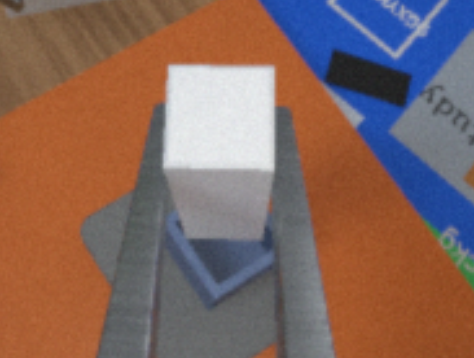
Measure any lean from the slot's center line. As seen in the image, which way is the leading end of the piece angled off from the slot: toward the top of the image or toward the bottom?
top
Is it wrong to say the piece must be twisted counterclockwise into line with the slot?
No
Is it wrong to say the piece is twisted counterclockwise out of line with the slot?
Yes
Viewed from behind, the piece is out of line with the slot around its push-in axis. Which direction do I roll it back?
Counterclockwise
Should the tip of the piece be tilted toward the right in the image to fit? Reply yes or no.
no
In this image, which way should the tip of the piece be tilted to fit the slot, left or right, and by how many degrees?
Left, 6 degrees
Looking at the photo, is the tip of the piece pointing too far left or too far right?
It's pointing too far right.
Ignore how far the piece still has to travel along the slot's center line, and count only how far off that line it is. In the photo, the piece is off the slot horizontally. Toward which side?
The left side
